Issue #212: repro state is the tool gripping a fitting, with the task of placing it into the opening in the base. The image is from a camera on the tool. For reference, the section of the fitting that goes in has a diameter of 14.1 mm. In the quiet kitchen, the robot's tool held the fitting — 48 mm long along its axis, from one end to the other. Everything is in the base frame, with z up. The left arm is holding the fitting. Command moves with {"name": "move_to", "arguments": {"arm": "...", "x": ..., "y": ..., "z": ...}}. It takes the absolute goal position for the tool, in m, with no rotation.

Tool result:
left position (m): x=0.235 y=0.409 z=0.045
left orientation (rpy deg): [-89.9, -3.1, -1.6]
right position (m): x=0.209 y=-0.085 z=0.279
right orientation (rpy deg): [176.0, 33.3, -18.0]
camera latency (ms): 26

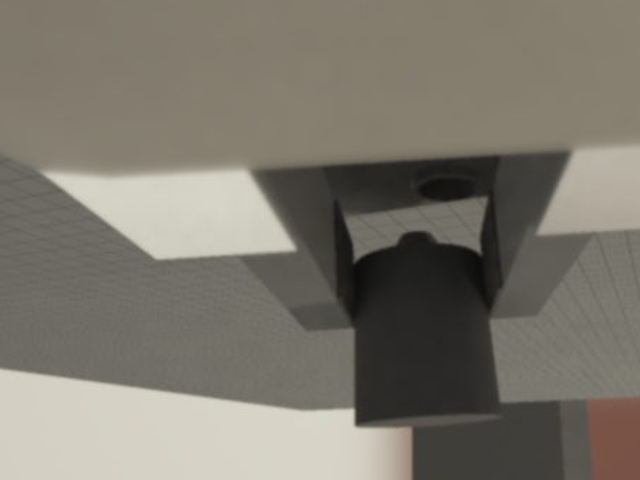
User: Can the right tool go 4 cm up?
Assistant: {"name": "move_to", "arguments": {"arm": "right", "x": 0.209, "y": -0.085, "z": 0.319}}
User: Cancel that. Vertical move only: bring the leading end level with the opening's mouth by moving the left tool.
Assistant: {"name": "move_to", "arguments": {"arm": "left", "x": 0.235, "y": 0.409, "z": 0.037}}
